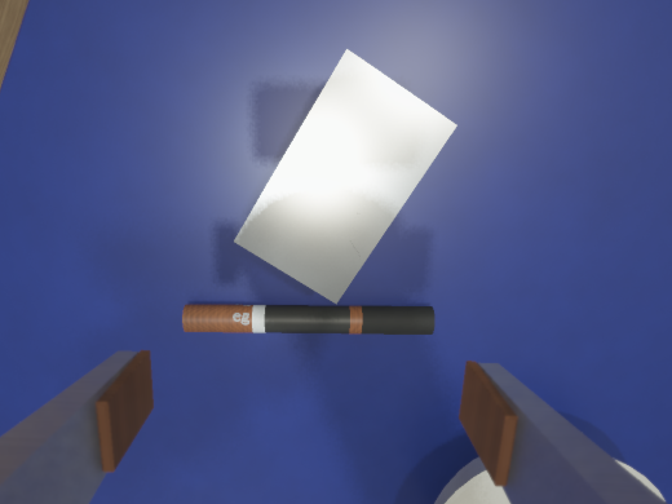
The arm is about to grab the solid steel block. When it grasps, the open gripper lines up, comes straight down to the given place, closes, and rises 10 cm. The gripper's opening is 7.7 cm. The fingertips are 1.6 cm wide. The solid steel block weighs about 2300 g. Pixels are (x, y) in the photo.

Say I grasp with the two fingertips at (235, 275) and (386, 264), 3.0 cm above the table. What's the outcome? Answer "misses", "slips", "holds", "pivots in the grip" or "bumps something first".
slips
